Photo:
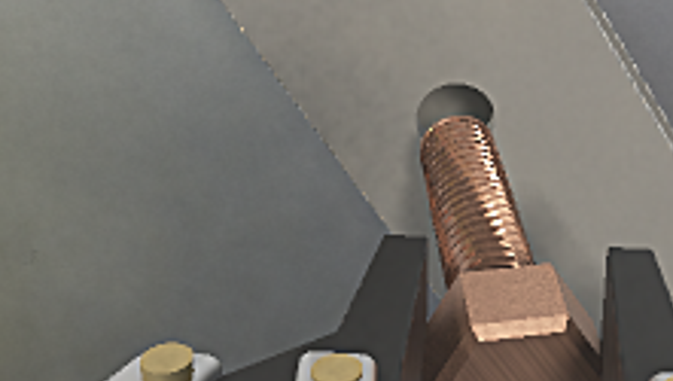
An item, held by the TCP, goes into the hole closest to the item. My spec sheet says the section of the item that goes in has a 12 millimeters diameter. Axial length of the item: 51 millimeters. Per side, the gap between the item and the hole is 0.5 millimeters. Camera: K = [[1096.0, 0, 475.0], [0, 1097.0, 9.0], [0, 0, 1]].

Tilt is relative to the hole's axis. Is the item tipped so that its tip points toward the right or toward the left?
Its tip points toward the left.
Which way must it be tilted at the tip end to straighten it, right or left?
right
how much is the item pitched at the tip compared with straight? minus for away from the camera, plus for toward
+5°
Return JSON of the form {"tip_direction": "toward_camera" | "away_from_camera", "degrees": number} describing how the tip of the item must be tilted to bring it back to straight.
{"tip_direction": "away_from_camera", "degrees": 5}
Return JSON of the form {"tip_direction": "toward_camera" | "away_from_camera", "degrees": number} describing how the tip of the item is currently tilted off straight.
{"tip_direction": "toward_camera", "degrees": 5}
